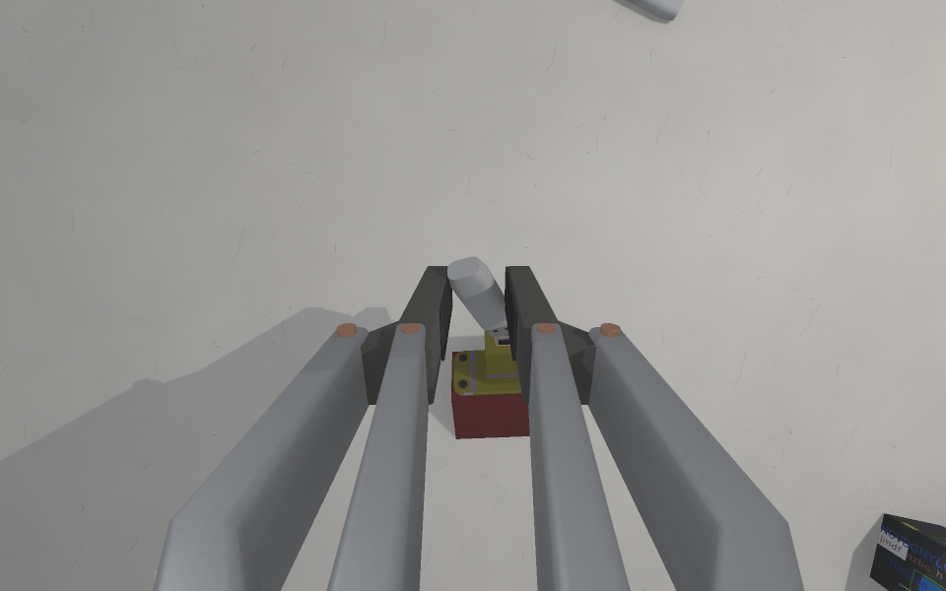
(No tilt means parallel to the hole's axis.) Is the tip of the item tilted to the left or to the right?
The tip is tilted to the right.
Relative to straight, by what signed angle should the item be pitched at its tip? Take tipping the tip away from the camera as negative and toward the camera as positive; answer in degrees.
+12.6°
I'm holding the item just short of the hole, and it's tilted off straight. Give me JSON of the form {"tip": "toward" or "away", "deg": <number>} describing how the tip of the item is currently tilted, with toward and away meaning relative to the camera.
{"tip": "away", "deg": 12.6}
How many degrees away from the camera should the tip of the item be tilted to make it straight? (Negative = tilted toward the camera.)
-12.6°
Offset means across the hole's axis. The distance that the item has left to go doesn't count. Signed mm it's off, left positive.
1.9 mm
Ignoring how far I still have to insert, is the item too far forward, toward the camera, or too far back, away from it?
It's too far forward.
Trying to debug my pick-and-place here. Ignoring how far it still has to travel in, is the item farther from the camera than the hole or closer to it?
Closer
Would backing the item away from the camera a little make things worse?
No
